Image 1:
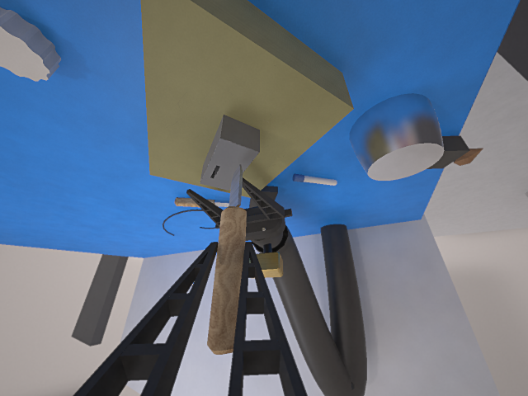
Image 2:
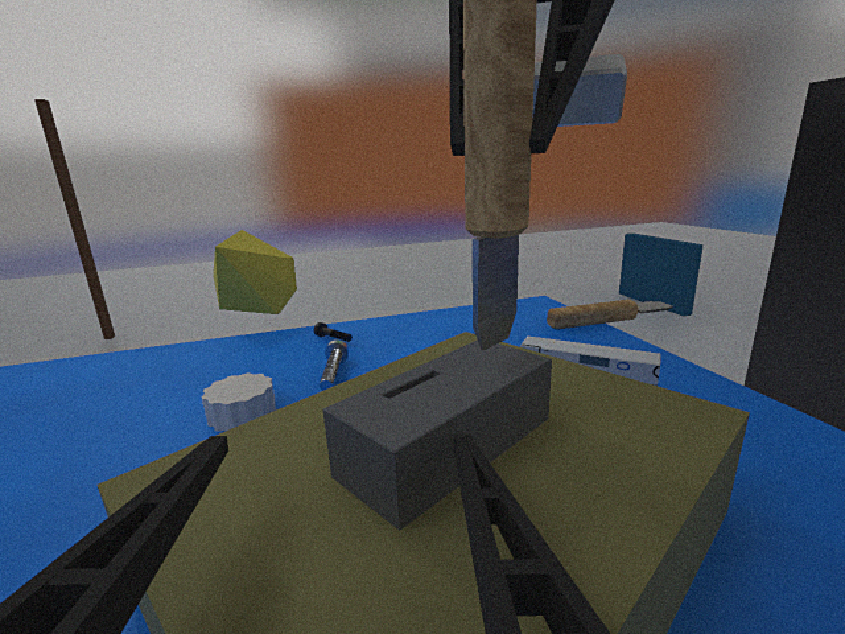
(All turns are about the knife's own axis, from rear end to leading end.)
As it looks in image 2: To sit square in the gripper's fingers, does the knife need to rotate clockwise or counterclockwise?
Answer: Counterclockwise
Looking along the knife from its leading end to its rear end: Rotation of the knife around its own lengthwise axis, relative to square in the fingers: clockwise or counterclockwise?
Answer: Counterclockwise
